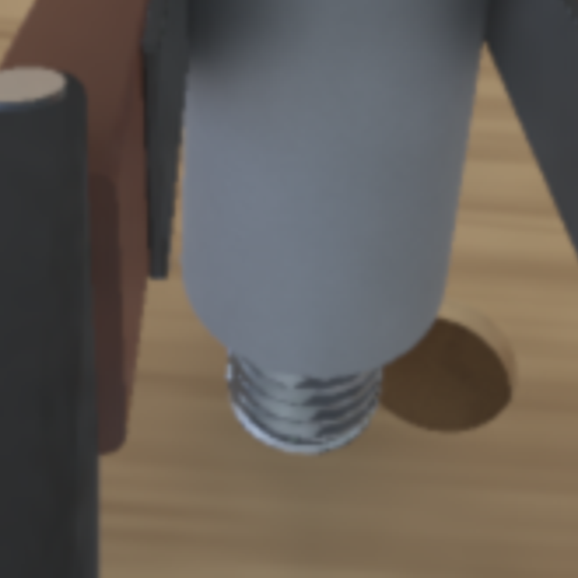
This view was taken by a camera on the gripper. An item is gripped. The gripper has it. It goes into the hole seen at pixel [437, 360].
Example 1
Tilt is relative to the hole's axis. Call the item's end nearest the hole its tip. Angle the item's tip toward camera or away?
toward

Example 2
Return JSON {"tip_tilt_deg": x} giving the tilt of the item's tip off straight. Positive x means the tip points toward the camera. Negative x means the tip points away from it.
{"tip_tilt_deg": -2}

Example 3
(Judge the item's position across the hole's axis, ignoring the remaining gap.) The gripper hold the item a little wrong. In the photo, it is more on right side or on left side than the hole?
Left side

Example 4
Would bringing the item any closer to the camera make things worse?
Yes

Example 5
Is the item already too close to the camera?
Yes

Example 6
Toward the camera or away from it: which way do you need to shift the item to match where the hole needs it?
Away

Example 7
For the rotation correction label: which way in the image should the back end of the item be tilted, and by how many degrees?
Right, 3°

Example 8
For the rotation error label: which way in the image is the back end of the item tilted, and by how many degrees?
Left, 3°

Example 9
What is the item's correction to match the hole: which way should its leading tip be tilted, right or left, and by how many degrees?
Left, 3 degrees
